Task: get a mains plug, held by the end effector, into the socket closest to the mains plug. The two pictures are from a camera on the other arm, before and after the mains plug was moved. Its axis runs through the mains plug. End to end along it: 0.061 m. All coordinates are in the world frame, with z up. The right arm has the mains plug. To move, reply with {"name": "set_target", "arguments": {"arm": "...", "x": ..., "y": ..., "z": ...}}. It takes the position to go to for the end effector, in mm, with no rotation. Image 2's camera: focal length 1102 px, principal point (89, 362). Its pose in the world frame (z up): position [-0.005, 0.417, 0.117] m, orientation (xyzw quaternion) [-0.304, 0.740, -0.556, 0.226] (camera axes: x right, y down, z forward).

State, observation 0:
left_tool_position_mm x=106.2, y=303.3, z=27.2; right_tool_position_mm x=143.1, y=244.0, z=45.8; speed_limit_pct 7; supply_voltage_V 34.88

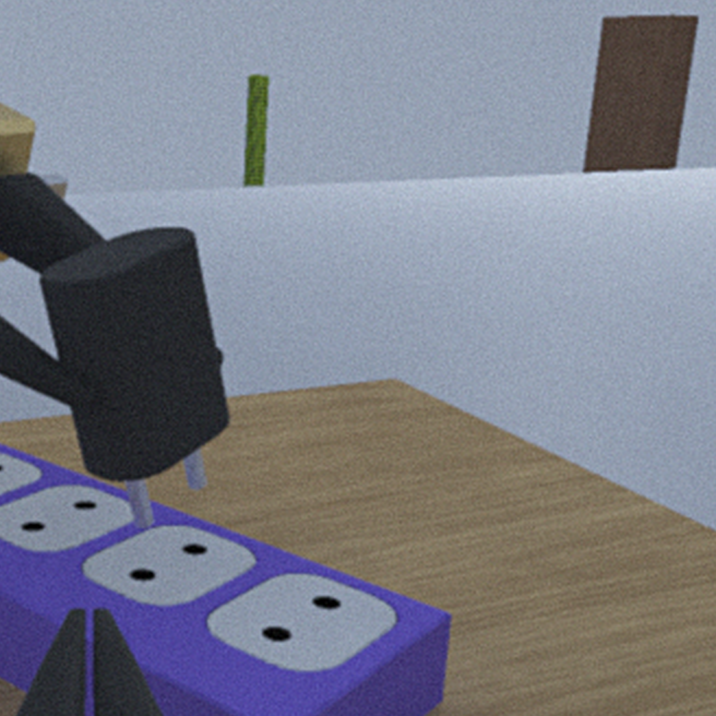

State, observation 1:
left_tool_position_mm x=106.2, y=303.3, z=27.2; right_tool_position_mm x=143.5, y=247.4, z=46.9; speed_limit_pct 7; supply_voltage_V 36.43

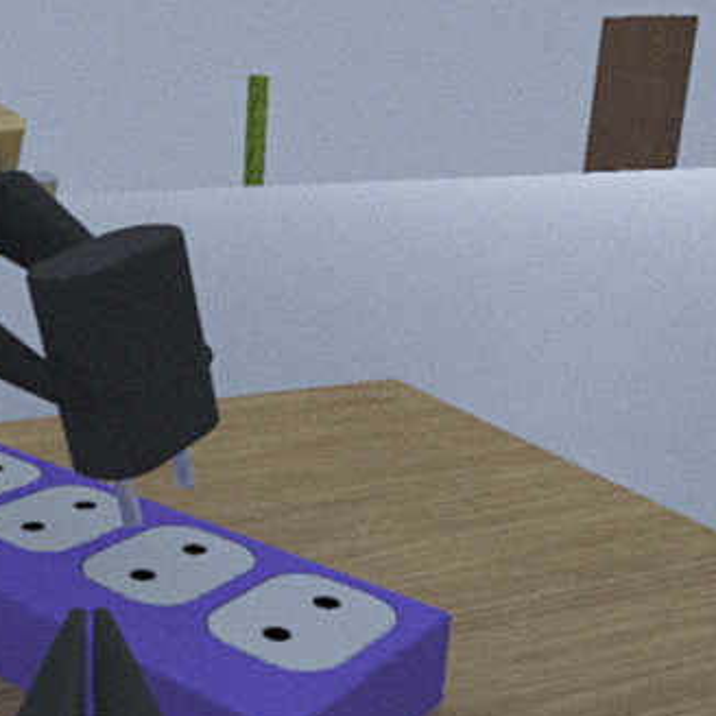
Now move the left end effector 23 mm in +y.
{"name": "set_target", "arguments": {"arm": "left", "x": 106.2, "y": 326.3, "z": 27.2}}
